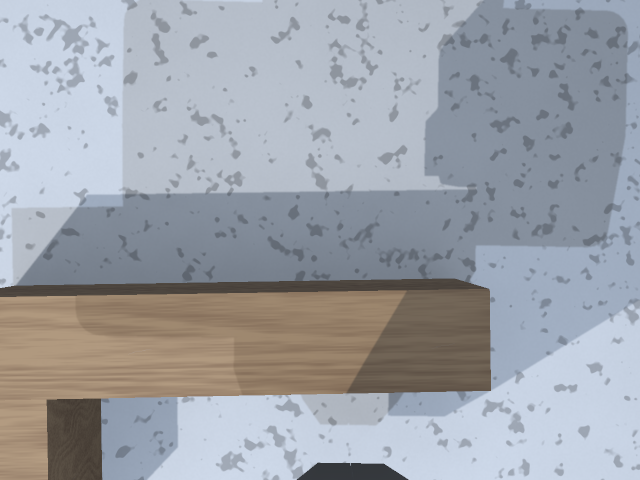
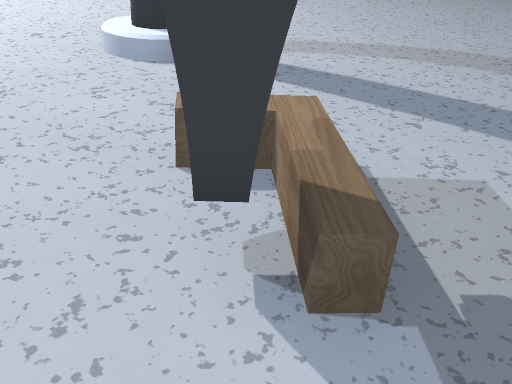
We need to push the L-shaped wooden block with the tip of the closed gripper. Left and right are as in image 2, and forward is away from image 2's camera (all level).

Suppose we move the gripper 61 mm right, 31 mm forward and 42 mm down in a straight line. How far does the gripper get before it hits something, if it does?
About 22 mm
